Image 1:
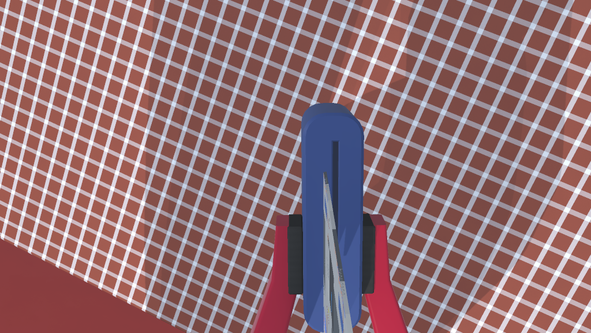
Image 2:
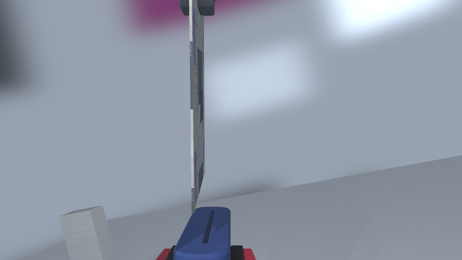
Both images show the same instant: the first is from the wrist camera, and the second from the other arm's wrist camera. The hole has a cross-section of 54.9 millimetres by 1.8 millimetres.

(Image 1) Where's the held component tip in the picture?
(325, 253)
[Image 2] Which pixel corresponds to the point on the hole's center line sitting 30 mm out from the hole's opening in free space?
(210, 156)
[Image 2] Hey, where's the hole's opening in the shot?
(209, 223)
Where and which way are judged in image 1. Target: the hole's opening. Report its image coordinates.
(335, 223)
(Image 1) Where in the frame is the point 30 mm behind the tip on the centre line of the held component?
(331, 310)
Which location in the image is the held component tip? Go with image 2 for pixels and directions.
(199, 189)
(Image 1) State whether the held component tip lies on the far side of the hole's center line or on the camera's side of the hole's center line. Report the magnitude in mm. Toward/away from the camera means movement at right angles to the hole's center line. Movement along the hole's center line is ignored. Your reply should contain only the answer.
Far side, 4 mm
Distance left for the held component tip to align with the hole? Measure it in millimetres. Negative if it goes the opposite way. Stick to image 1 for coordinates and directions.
-5
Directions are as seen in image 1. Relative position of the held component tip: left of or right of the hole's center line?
Left
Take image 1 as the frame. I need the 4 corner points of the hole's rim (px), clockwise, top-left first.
(333, 143), (338, 143), (337, 299), (332, 299)
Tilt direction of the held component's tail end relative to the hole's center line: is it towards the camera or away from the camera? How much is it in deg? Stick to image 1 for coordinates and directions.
Away, 9°
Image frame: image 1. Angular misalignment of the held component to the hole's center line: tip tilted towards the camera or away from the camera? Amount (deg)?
Towards, 9°
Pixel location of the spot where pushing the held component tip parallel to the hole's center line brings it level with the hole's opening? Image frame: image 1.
(322, 237)
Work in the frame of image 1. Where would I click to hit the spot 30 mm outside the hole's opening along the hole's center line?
(342, 254)
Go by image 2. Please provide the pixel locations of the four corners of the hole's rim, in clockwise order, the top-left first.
(211, 210), (214, 210), (207, 242), (202, 242)
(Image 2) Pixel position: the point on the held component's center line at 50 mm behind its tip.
(198, 72)
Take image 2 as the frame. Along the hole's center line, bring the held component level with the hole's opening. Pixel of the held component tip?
(199, 226)
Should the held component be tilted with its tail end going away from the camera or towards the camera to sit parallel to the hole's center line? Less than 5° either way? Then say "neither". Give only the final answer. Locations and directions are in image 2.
Away
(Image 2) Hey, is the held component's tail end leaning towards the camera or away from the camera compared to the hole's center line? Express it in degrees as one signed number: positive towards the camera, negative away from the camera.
10
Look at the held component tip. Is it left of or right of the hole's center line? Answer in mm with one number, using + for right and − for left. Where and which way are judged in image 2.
-5
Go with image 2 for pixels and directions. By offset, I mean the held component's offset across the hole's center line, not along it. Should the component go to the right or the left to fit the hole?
It should go to the right.
